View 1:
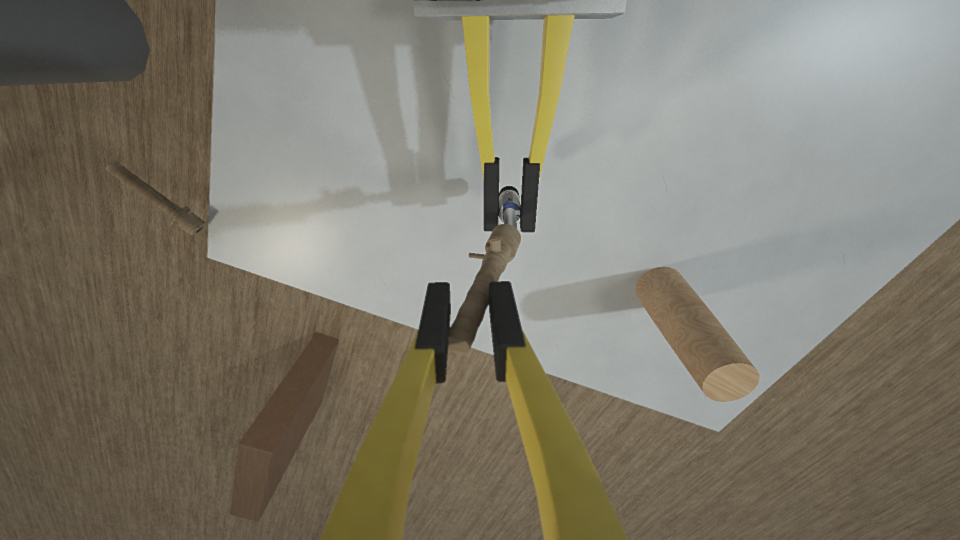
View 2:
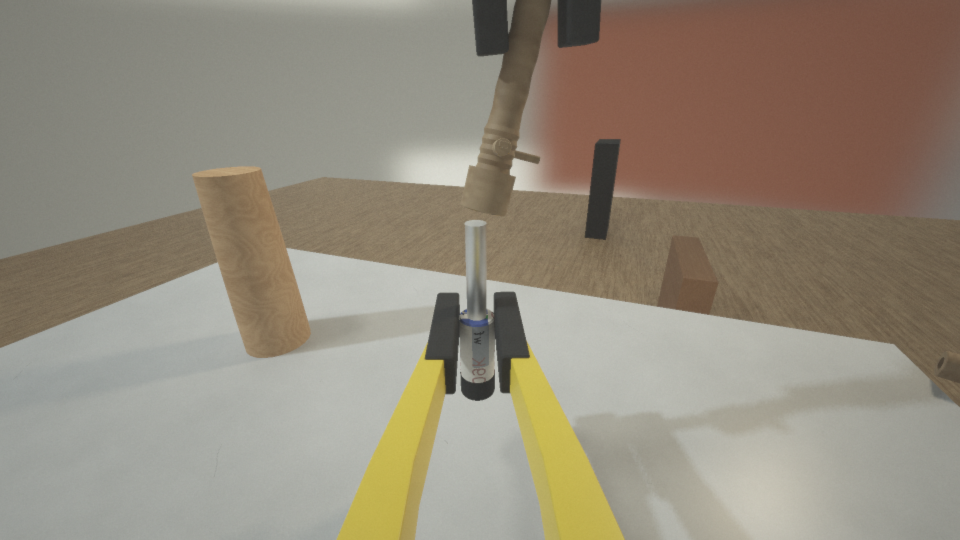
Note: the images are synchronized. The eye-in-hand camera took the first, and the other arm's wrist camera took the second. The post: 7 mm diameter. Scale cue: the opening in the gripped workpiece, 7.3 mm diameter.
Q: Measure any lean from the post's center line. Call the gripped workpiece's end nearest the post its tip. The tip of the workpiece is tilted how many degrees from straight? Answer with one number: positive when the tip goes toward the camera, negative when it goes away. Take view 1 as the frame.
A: +9°

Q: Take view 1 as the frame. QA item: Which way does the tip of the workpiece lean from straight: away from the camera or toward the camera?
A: The tip leans 9° toward the camera.

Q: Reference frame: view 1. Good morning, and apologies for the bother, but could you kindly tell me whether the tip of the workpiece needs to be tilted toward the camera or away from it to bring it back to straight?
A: Away

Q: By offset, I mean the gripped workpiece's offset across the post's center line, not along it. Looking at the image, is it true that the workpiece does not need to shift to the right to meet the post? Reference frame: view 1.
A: No

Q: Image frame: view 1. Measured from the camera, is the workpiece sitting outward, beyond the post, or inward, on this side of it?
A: Inward

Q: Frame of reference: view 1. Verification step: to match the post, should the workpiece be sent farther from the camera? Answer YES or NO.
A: YES

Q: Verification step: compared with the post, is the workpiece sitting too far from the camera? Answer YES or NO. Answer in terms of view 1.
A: NO

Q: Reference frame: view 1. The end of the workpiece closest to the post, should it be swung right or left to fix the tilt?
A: It should be swung left.

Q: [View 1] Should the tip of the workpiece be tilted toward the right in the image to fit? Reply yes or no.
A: no

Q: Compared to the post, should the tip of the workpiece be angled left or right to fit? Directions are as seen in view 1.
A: Left.
